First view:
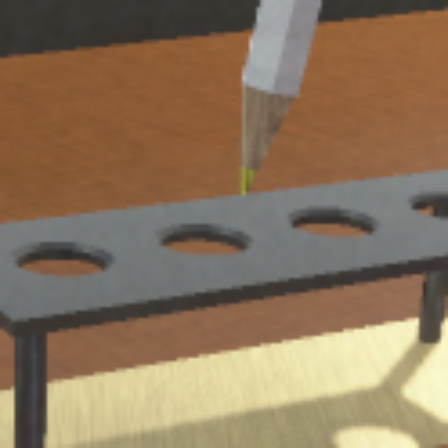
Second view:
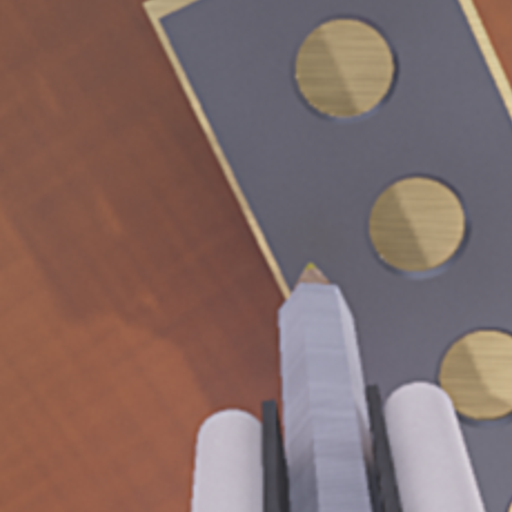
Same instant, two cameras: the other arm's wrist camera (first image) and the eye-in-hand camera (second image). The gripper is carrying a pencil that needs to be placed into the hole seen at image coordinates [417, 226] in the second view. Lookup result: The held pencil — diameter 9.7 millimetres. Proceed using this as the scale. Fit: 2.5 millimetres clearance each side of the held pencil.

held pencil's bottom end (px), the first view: (242, 194)
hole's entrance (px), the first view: (203, 239)
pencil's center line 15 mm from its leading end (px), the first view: (266, 100)
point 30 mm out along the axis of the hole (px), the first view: (214, 60)
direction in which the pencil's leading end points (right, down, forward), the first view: [-0.23, 0.89, 0.39]
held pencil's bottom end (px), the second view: (310, 266)
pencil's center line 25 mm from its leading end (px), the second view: (318, 338)
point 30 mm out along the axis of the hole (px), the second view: (433, 264)
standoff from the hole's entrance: 13 mm
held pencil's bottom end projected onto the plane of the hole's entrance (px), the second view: (310, 250)
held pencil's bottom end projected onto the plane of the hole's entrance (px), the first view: (237, 272)

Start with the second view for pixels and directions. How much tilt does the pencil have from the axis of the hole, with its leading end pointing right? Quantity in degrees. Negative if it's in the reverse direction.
-2.7

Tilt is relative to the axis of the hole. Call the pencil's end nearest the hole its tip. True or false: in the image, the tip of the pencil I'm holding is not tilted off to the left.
False

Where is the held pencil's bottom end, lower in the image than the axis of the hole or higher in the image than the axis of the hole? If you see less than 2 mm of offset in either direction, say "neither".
lower

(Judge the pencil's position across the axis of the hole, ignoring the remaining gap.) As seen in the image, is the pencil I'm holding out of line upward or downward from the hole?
downward

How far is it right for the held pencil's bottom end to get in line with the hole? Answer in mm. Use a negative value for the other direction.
16

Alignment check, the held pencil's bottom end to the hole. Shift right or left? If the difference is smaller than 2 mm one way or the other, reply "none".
right

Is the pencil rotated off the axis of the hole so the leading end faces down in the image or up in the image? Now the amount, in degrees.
10.4° up

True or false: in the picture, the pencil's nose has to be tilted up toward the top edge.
False
